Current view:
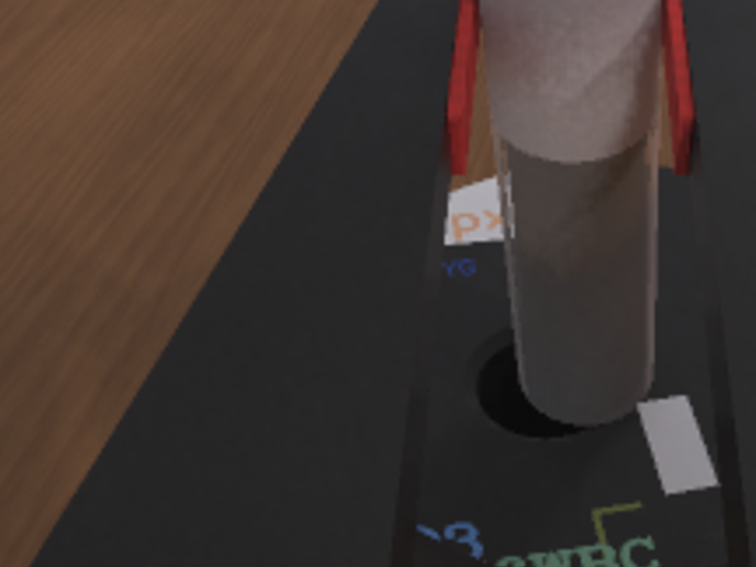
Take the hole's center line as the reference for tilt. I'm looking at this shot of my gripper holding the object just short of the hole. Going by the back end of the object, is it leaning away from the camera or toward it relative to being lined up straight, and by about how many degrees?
Toward the camera, 7°
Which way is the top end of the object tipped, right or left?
It's tipped left.
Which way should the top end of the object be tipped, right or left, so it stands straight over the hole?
It should be tipped right.
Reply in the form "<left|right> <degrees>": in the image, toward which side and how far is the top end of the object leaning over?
left 2
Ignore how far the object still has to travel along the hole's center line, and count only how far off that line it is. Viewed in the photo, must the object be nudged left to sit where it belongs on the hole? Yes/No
Yes
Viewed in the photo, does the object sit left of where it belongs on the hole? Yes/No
No
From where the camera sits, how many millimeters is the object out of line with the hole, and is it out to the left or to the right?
6 mm, to the right
